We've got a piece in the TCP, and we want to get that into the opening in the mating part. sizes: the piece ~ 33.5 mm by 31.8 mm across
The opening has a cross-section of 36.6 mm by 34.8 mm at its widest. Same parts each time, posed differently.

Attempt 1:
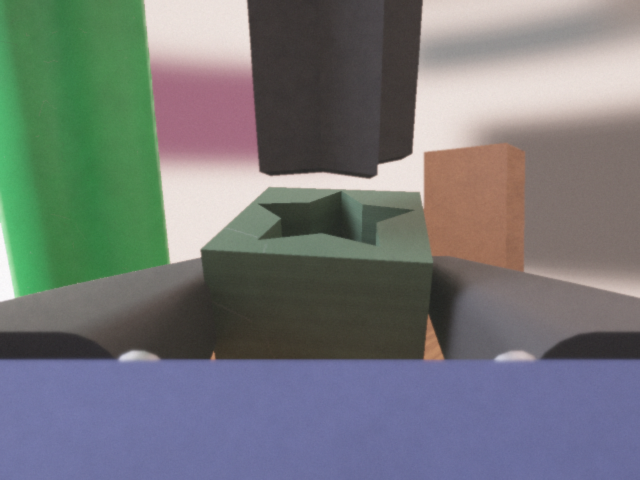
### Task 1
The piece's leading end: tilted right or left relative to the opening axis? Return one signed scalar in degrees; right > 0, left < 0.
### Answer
0
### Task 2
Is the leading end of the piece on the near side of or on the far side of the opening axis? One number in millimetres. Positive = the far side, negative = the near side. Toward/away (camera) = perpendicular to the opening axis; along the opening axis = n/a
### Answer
0.0
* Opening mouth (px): [330, 215]
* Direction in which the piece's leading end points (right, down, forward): [0.01, 0.93, 0.37]

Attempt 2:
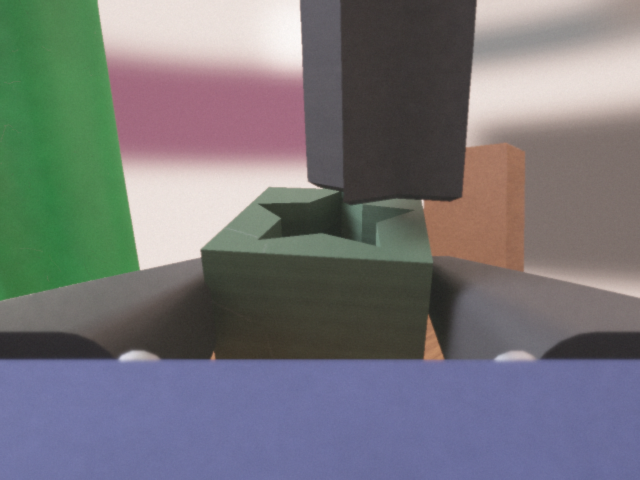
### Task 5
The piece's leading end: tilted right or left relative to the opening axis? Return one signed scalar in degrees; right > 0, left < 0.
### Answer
1
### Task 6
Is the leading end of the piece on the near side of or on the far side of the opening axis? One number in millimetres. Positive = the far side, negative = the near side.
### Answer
-0.1
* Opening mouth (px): [330, 215]
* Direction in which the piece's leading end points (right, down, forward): [0.03, 0.95, 0.31]

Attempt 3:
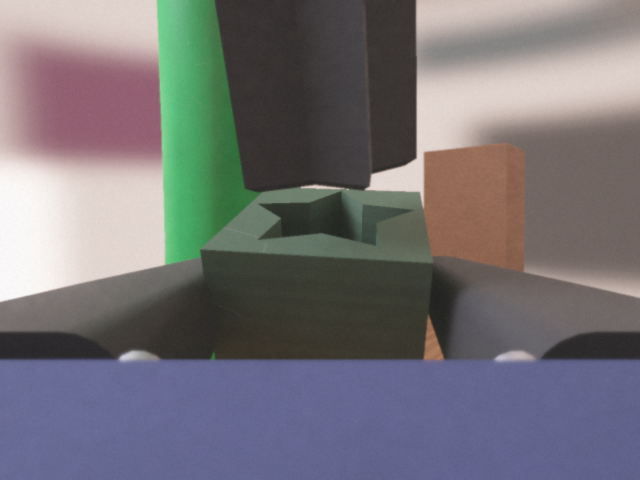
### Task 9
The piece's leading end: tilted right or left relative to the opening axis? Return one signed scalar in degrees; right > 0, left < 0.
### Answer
4
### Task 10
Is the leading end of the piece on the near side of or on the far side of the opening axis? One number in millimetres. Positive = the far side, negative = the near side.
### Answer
-6.5
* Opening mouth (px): [330, 215]
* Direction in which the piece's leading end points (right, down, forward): [0.08, 0.93, 0.36]

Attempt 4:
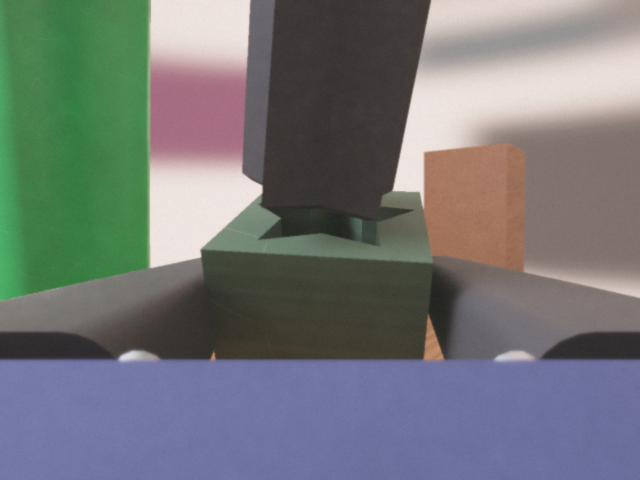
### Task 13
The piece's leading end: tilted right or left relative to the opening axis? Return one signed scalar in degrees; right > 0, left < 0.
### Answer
-8
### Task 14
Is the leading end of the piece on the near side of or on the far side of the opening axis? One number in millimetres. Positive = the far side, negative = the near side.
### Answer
-0.9
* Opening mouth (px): [330, 215]
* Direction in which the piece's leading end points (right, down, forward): [-0.13, 0.91, 0.39]

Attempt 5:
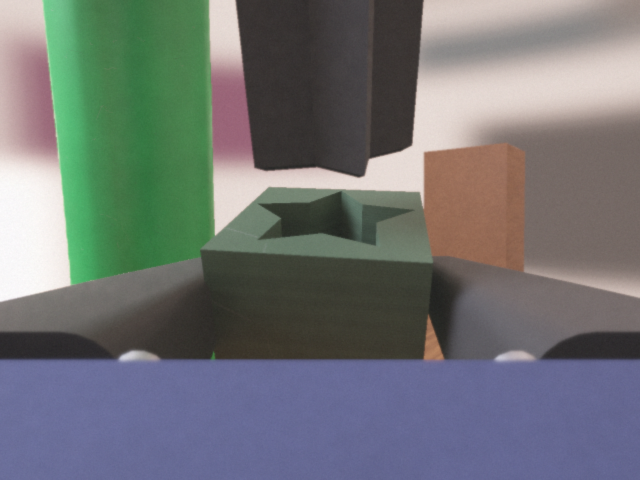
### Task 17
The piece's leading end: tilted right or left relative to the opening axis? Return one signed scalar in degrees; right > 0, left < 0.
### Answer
1
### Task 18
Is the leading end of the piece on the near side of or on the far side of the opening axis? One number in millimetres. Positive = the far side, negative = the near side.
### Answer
2.5
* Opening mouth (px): [330, 215]
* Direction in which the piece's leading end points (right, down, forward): [0.02, 0.88, 0.48]

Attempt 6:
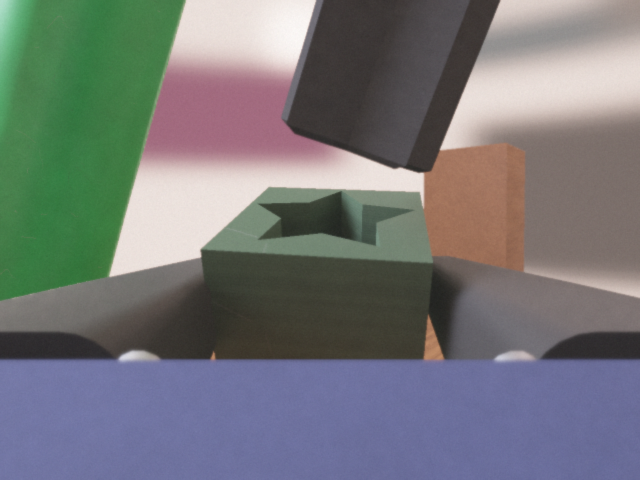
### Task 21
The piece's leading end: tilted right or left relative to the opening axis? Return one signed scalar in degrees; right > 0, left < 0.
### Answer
-19
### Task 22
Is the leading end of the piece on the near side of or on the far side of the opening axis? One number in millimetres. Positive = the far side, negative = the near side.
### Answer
-2.2
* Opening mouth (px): [330, 215]
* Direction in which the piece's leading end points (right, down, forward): [-0.32, 0.91, 0.25]

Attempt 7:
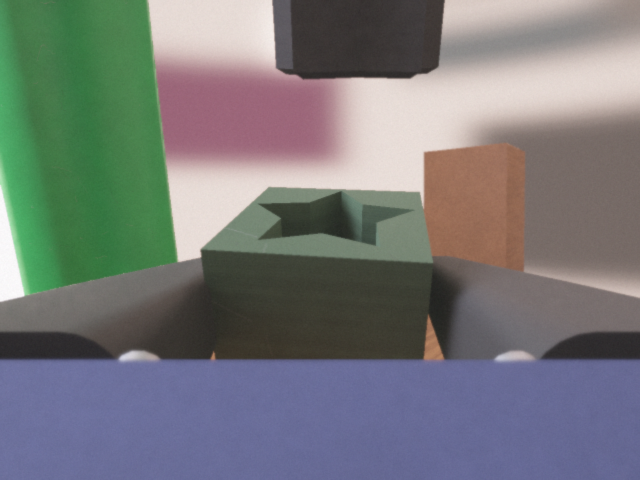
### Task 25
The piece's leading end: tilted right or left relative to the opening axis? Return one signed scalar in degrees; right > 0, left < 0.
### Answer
0
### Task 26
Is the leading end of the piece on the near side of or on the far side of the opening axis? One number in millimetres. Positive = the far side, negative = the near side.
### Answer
2.7
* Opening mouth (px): [330, 215]
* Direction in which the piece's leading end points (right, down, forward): [0.01, 0.91, 0.41]
